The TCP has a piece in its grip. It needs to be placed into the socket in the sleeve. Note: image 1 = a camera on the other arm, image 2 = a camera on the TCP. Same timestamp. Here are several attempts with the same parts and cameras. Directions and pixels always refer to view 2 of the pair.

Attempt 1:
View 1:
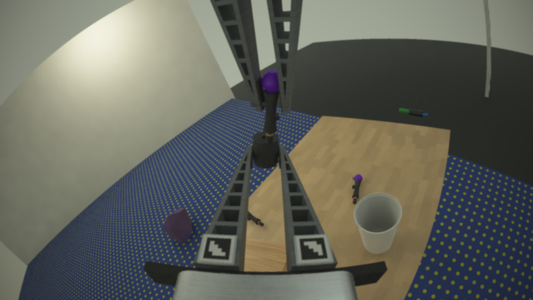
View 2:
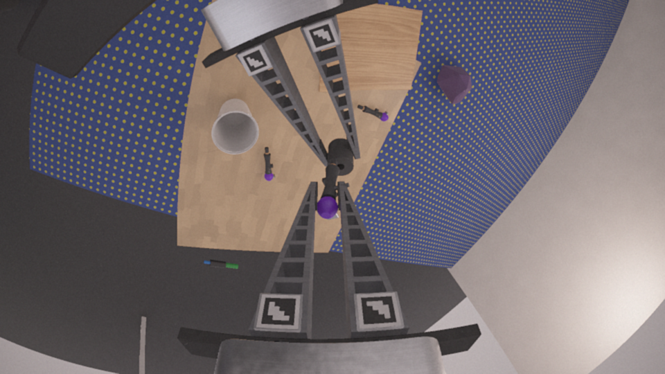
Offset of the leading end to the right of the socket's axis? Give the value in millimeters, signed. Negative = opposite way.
-5.3

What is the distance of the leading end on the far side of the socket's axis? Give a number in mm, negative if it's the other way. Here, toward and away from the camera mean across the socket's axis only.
-6.7

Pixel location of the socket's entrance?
[340, 167]

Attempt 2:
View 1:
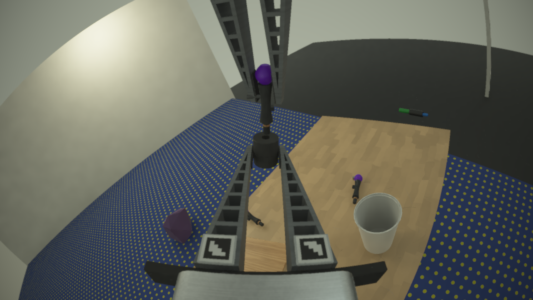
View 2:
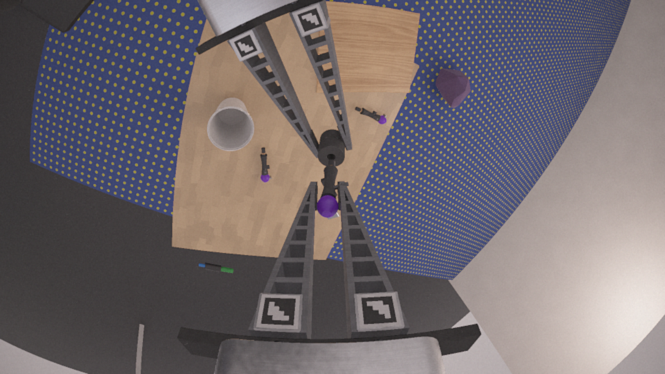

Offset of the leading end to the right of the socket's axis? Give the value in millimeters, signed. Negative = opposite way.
0.6

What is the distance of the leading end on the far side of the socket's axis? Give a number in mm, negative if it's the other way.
3.2

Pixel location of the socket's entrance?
[331, 157]

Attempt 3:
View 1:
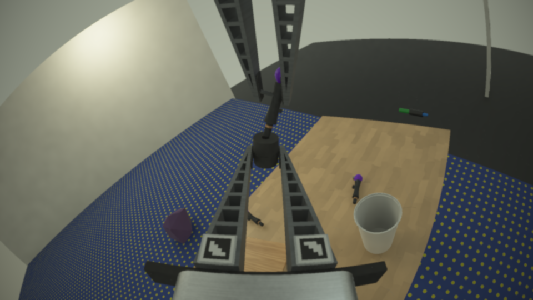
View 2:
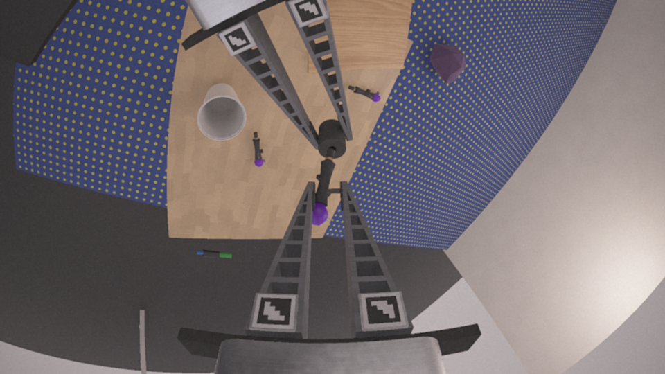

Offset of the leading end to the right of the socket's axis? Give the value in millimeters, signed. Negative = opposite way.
-0.9

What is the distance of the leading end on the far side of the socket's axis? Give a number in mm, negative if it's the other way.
-1.4

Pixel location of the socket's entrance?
[332, 149]
